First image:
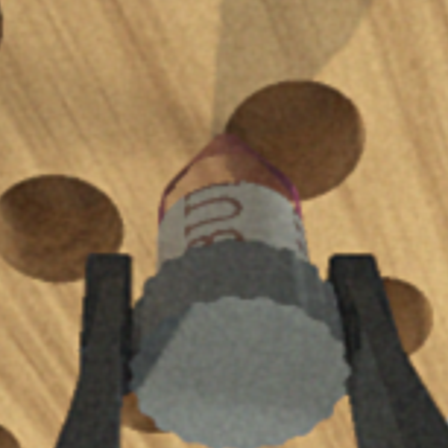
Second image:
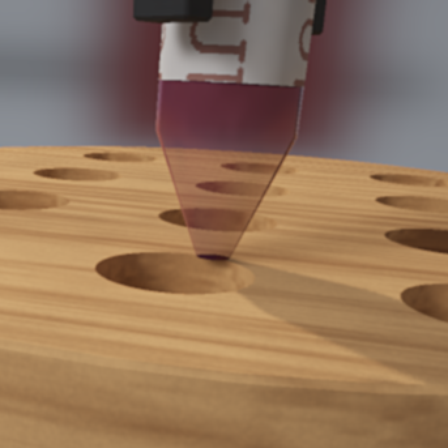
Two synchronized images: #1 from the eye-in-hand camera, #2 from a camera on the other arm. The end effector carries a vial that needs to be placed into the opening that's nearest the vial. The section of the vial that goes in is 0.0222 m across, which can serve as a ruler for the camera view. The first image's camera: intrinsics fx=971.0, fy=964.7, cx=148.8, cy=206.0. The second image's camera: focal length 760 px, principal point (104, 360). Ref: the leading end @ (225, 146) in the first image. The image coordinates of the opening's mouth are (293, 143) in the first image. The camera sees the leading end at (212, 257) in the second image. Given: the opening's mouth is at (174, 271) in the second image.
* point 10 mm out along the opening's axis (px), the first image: (300, 174)
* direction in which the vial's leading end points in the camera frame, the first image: [0.03, -0.58, 0.81]
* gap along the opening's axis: 0.0 cm
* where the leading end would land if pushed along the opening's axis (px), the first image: (225, 145)
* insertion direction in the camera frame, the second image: [-0.04, 0.93, 0.37]
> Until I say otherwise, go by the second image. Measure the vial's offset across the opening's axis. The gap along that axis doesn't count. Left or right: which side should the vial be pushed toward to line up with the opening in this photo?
left
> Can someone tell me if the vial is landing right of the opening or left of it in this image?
It's landing right of it.
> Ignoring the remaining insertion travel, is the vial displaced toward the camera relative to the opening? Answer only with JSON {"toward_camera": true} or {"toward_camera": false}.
{"toward_camera": false}
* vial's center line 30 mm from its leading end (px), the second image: (232, 65)
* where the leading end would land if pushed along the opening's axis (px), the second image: (212, 258)
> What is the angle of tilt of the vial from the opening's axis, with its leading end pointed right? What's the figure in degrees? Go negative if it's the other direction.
0
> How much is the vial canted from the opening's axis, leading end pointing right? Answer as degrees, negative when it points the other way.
0
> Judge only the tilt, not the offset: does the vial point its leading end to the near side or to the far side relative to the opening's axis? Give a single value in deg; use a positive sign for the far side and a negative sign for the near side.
-2
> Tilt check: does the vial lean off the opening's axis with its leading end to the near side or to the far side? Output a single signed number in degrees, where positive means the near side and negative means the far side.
2
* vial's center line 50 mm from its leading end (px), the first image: (236, 347)
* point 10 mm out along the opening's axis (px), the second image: (179, 206)
